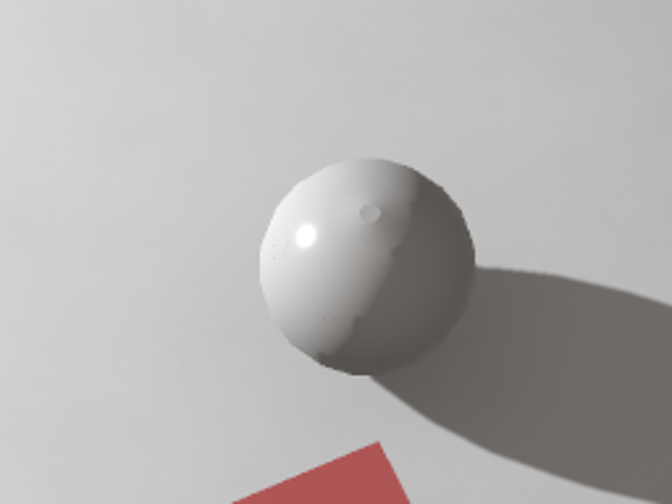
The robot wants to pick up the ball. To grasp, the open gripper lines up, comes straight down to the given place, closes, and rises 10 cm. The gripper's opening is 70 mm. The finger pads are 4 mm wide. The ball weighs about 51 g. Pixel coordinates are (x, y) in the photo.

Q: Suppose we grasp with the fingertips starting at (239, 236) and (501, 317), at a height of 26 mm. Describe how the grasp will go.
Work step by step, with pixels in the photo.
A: Way in: clear.
The fingers overlap it by 29 mm from their tips.
Width at the pads: 53 mm
Once gripped, the pads press on it head-on.
Weight: about 51 g
Center of mass: (367, 267), 2 mm horizontally from the middle of where it's gripped
The pads can hold that.
Answer: It's held firmly, and lifts cleanly.
